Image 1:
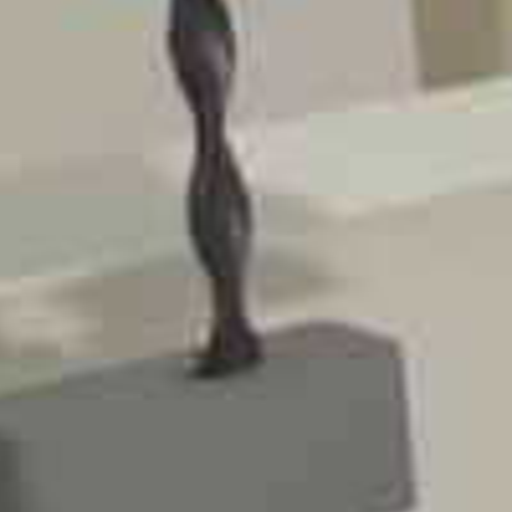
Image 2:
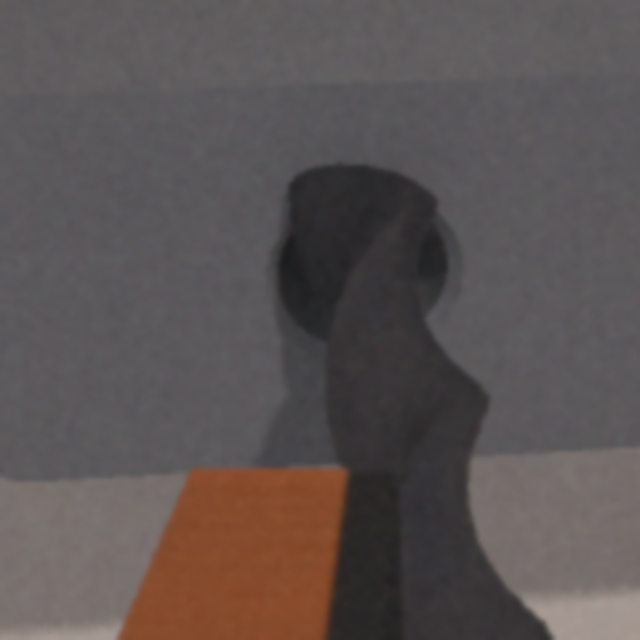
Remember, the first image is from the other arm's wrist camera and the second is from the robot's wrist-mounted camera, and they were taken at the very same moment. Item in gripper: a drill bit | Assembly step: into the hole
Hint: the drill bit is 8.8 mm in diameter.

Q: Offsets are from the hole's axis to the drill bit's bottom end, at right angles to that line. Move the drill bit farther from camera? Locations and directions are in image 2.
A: Yes

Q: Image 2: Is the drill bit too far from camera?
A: No

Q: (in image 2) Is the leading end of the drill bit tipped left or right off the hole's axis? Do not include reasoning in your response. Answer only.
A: Right

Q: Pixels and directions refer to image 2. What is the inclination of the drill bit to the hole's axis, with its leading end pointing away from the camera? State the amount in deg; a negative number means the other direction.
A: -1.4
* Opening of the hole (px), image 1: (212, 368)
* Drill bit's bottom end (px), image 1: (234, 366)
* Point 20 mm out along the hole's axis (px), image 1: (193, 224)
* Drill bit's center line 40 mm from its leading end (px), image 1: (203, 62)
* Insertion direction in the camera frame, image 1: [0.11, 0.91, 0.39]
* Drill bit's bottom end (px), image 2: (360, 194)
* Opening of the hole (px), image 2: (364, 277)
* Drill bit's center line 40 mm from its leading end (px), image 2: (446, 574)
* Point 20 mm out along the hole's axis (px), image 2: (419, 440)
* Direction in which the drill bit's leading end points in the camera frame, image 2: [-0.15, -0.58, 0.80]
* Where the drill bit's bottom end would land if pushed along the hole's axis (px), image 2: (357, 185)
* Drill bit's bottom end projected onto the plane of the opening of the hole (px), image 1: (235, 375)

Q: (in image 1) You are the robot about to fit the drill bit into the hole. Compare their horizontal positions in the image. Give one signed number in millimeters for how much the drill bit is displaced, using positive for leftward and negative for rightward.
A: -3.0 mm

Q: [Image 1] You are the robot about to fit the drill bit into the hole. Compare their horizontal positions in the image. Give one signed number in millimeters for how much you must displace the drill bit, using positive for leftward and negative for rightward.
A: +3.0 mm
